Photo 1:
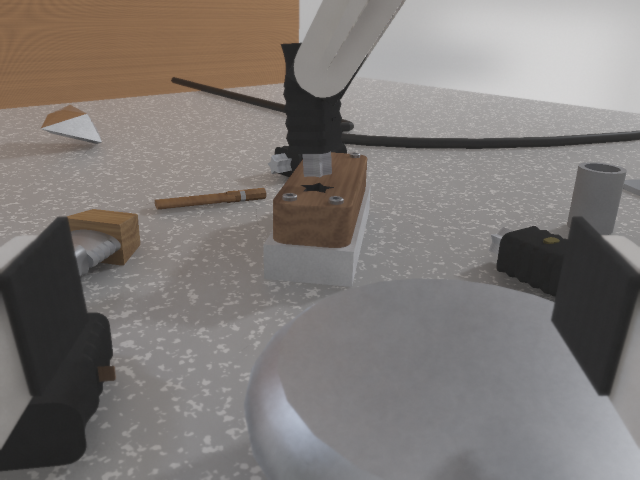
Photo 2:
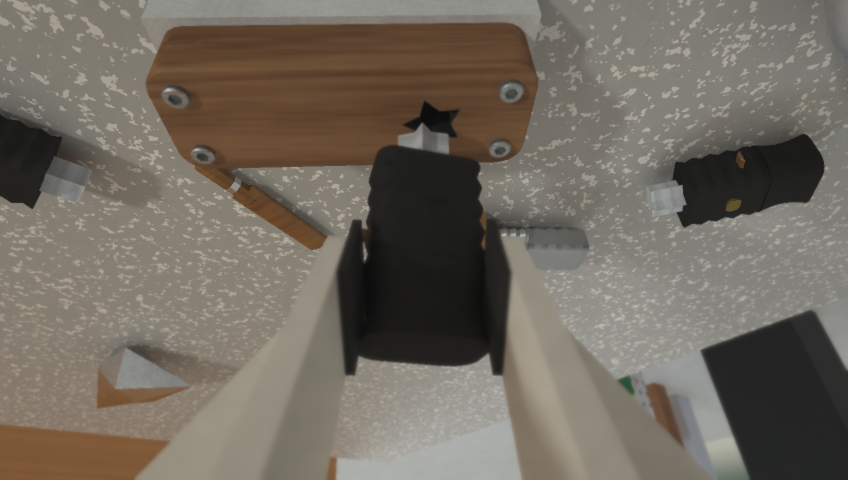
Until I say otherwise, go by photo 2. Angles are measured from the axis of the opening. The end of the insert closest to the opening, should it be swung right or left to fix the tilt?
It should be swung left.
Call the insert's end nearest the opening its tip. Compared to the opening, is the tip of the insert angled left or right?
Right.
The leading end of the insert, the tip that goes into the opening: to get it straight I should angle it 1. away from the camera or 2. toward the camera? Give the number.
1
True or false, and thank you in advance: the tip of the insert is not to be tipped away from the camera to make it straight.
False
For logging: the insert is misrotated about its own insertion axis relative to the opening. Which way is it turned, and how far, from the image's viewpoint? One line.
clockwise 14 degrees
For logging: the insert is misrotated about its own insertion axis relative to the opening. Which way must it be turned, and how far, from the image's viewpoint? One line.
counterclockwise 14 degrees
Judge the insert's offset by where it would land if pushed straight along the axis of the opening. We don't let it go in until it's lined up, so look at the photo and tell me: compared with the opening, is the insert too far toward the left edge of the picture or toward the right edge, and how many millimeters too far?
Toward the left edge, 2.3 mm
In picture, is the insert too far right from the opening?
No
